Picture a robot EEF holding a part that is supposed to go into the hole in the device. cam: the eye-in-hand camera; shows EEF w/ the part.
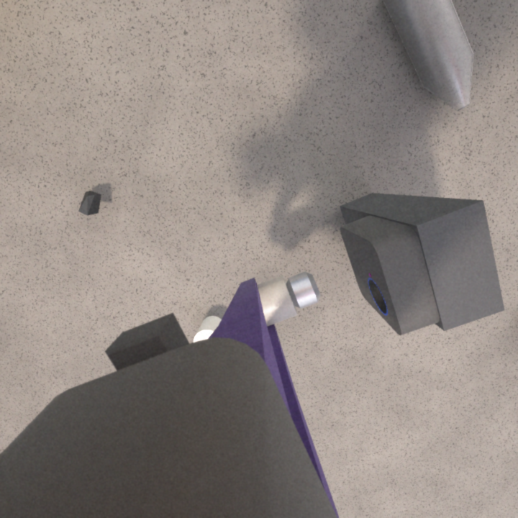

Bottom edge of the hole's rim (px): (385, 313)
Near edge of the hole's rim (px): (382, 295)
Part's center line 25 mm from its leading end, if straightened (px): (270, 302)
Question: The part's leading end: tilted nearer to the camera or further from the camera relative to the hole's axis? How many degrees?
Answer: 0°
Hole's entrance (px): (377, 296)
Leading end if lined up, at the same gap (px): (328, 314)
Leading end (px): (316, 285)
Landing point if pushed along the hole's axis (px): (362, 267)
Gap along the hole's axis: 24 mm
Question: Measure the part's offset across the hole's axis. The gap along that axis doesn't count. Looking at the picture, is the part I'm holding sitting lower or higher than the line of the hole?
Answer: higher
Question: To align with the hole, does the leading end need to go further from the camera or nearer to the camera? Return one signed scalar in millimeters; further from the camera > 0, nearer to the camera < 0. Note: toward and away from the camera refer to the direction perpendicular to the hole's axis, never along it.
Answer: -4
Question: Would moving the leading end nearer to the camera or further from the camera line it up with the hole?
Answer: Nearer
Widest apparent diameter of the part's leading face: 24 px
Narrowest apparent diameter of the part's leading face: 1 px
